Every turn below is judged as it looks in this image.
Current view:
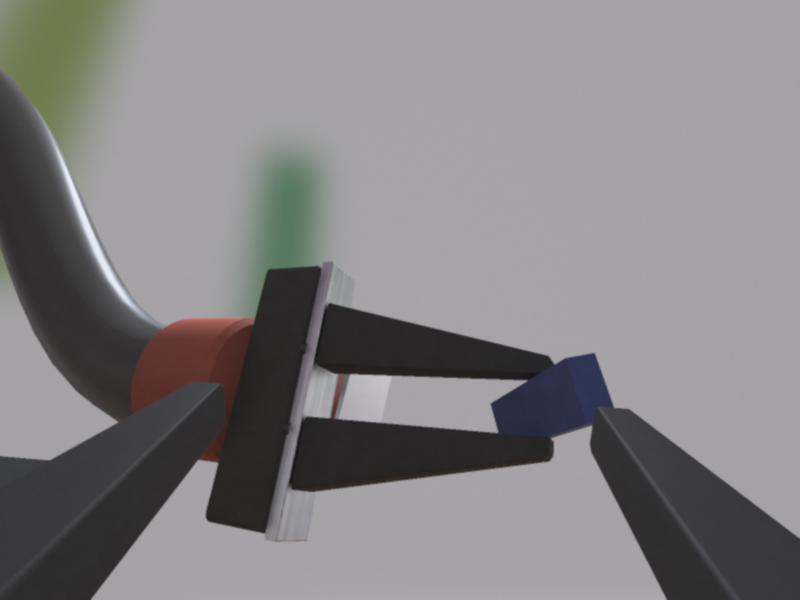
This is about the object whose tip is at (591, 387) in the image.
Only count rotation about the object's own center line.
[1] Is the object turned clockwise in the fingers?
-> No
